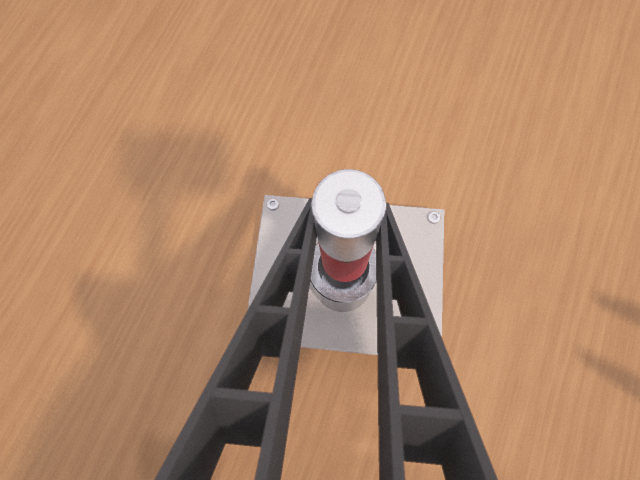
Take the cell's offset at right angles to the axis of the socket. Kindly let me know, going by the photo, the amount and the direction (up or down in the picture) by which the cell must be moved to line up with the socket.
Down, 2.5 mm
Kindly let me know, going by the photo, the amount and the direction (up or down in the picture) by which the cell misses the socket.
Up, 2.5 mm
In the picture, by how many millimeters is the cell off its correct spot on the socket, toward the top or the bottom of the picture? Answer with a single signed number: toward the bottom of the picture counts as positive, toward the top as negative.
-2.5 mm
